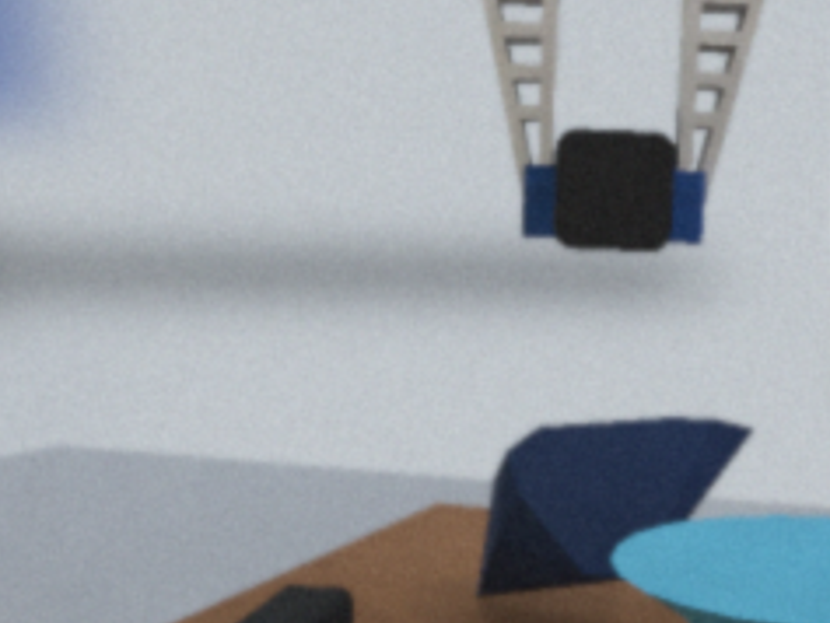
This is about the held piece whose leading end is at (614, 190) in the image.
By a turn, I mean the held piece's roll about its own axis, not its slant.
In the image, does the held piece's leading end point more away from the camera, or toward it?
Toward
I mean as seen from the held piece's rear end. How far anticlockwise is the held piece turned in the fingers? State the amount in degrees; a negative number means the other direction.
0
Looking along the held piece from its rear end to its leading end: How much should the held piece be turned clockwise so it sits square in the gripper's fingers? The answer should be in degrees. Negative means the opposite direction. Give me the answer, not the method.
0
